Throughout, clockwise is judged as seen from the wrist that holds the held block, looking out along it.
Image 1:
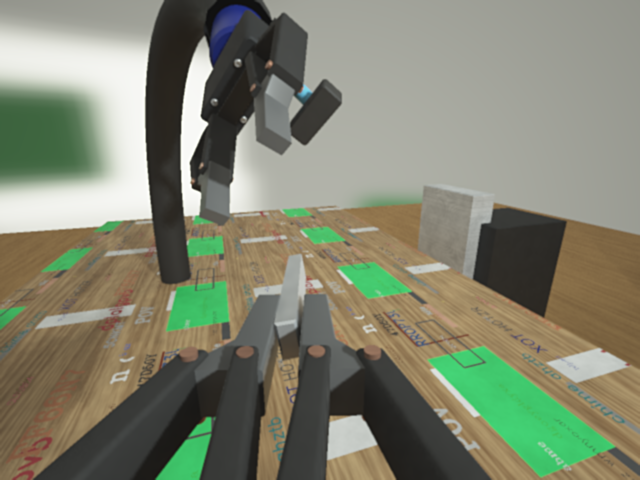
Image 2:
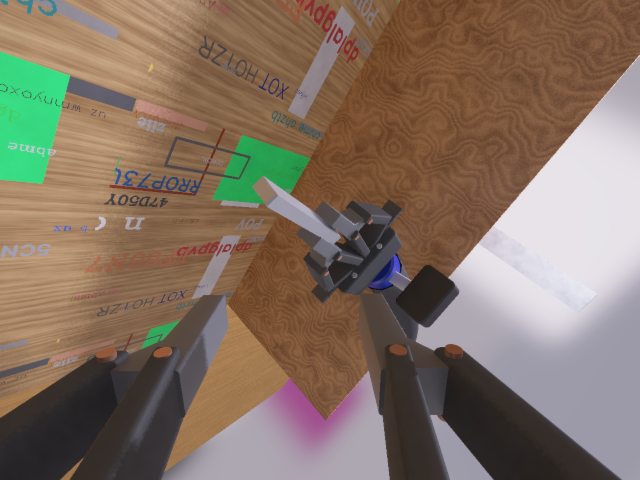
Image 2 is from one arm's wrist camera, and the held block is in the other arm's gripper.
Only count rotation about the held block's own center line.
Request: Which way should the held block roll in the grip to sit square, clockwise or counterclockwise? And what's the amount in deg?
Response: 9° clockwise
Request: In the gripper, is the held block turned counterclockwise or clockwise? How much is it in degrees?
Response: 9° counterclockwise
